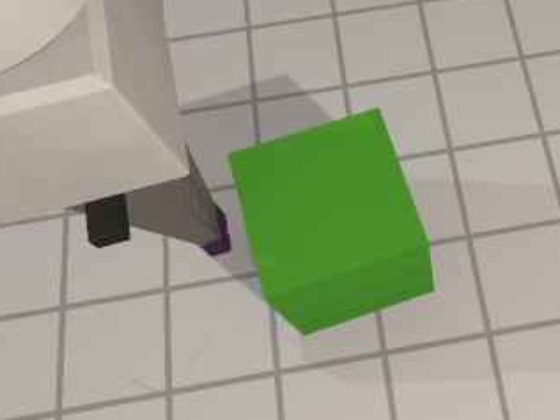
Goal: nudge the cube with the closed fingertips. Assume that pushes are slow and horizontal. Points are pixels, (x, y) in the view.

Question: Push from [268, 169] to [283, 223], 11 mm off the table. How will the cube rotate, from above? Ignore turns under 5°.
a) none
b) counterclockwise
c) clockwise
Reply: b

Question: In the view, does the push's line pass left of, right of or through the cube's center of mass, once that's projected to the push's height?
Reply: Left of it

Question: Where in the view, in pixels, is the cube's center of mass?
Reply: [339, 228]

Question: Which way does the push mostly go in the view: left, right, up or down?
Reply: down
